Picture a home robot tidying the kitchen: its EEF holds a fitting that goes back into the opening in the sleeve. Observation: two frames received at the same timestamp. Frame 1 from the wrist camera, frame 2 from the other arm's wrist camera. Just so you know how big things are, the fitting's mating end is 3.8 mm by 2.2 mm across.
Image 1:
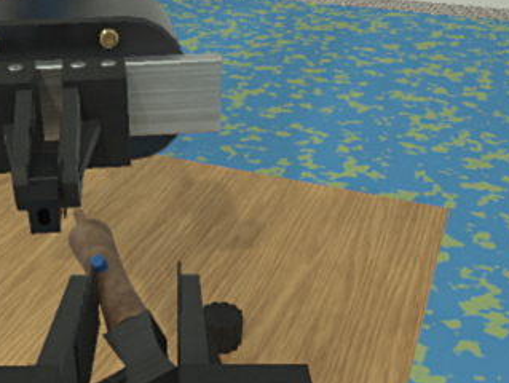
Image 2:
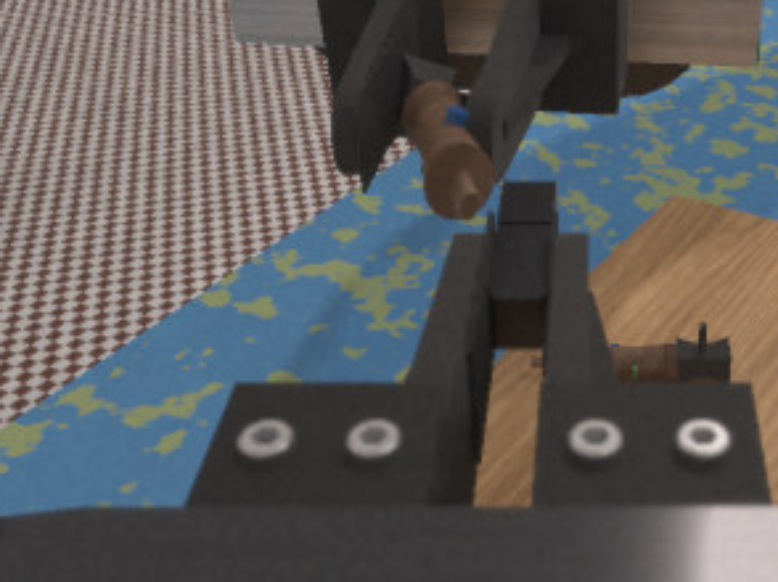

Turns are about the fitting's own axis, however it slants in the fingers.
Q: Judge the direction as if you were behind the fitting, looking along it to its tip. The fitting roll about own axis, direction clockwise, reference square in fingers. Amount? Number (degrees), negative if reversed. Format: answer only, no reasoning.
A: -20

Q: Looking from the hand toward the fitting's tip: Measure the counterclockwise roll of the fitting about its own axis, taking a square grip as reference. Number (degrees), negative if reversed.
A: 20
